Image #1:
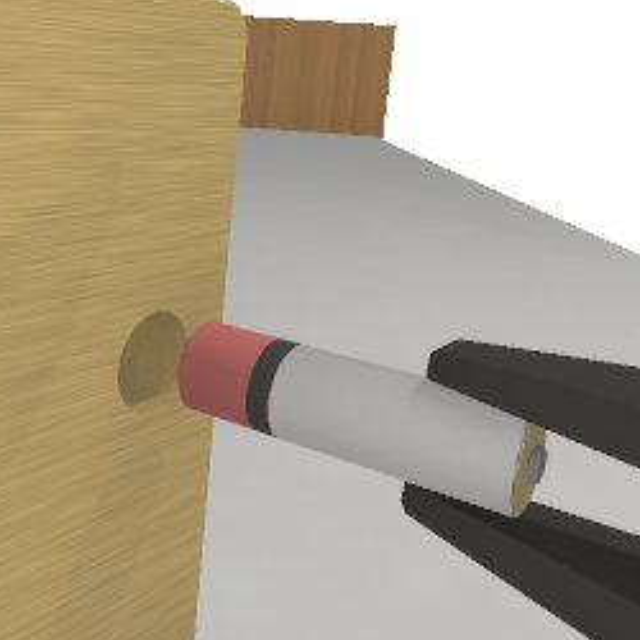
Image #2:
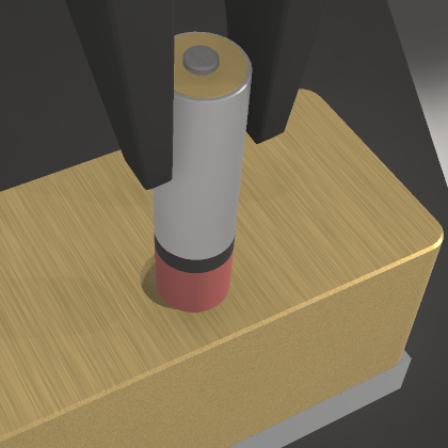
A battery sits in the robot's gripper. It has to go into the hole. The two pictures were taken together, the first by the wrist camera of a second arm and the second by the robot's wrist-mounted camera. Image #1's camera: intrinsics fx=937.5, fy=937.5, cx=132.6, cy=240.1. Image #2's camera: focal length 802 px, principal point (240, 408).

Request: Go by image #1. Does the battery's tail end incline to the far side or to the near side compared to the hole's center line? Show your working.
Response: Tip at (202, 364)
50 mm back along its center line: (531, 463)
If it were straight, that would be at (520, 473)
The difference has a component of 8.3 px to the far side
At about 2.4 px/mm, that's 8.3 / 2.4 = 3.5 mm
Its tail end leans asin(3.5 / 50) = 4° that way, so its tip points to the near side
Answer: Far side

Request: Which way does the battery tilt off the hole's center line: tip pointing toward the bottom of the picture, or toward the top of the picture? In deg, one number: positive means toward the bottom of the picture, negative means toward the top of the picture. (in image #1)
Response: +2

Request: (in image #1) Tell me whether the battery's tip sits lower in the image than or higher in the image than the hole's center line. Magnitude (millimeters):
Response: 2.1 mm higher

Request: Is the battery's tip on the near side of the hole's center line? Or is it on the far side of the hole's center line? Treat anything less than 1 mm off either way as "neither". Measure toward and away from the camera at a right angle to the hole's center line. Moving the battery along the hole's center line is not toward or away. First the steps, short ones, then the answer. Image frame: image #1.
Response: Image #1: tip at (202, 364), hole at (153, 361)
Image #2: tip at (192, 282), hole at (180, 277)
Let g be the gap along the axis, d the offset away from image #1's camera, and s the offset downward in image #1
s ≈ -2.1 mm
In image #1 it looks 7.3 mm out along the axis: 0.79 g + 0.61 d + 0.01 s = 7.3
In image #2 it looks -1.1 mm out along the axis: 0.65 g - 0.76 d - 0.03 s = -1.1
Solving: g = 4.9 mm, d = 5.7 mm
Answer: Far side

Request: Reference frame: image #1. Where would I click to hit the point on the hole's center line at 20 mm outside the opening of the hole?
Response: (259, 399)

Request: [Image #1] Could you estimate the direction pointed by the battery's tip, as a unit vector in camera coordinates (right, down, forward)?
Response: [-0.79, -0.17, 0.59]

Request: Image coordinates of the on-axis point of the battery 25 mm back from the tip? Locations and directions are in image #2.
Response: (196, 191)

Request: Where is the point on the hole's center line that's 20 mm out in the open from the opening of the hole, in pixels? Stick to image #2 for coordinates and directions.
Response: (177, 204)

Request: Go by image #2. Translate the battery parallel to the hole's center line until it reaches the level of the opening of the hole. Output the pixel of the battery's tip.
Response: (193, 298)

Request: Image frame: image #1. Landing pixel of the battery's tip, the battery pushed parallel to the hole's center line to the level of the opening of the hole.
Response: (178, 356)

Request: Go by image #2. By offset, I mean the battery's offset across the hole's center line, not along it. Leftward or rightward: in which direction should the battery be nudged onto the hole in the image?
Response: Leftward
